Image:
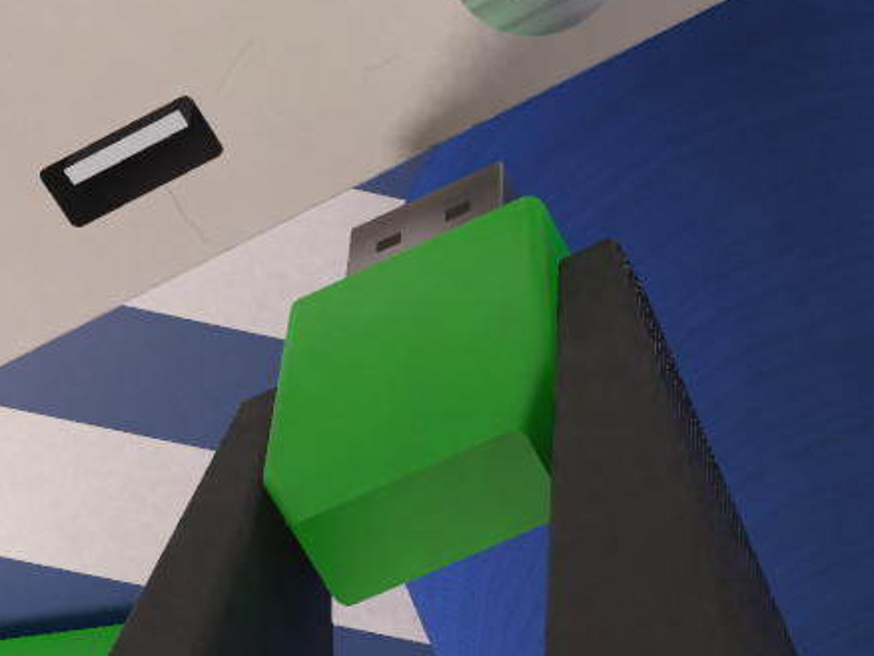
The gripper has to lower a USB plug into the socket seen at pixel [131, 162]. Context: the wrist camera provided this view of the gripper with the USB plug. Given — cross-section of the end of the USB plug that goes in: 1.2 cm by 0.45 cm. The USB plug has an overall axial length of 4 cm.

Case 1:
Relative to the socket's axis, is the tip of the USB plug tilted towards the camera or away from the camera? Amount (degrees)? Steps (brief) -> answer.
If it were straight, the USB plug would be seen about 25° from end-on
It's seen about 24° from end-on
Its tail end leans 25 - 24 = 1° towards the camera, so its tip points away from the camera
Answer: Away, 1°
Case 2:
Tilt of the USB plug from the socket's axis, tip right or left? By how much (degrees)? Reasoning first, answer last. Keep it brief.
Tip at (438, 219)
30 mm back along its center line: (432, 427)
If it were straight, that would be at (437, 434)
The difference has a component of 5.9 px left
At about 16.83 px/mm, that's 5.9 / 16.83 = 0.4 mm
Its tail end leans asin(0.4 / 30) = 1° that way, so its tip points right
Answer: Right, 1°
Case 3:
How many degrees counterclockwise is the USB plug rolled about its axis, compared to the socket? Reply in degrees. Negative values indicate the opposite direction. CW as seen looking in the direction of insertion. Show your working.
Across its tip, its midline runs from (364, 253) to (514, 185)
Matched to the socket, that would run from (365, 256) to (513, 182)
So it's rolled about 2° clockwise
Answer: -2
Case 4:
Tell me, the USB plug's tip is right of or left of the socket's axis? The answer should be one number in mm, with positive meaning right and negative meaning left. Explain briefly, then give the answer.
Tip at (438, 219), socket at (131, 162)
Gap along the axis ≈ 1.1 mm
Pushed straight in, it lands at (438, 213)
Its miss has a component of 312.0 px right
Scale that way ≈ 14.04 px/mm
Offset = 312.0 / 14.04 = 22.2 mm
Answer: 22.2
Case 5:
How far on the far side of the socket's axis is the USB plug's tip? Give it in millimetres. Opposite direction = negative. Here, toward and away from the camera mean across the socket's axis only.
0.3
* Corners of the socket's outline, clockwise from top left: (35, 172), (188, 92), (226, 152), (75, 230)
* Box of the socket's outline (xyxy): [35, 92, 226, 230]
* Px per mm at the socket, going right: 14.1
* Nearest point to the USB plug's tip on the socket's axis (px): (129, 168)
